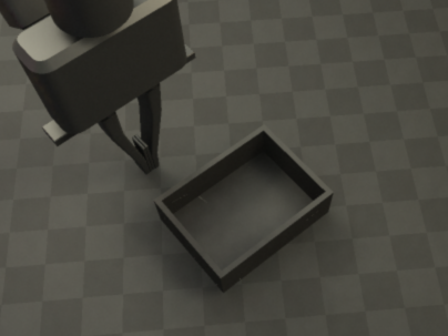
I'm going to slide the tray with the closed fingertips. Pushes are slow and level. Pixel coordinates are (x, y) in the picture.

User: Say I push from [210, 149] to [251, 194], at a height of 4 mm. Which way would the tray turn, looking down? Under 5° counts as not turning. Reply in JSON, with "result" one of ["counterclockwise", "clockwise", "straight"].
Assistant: {"result": "clockwise"}
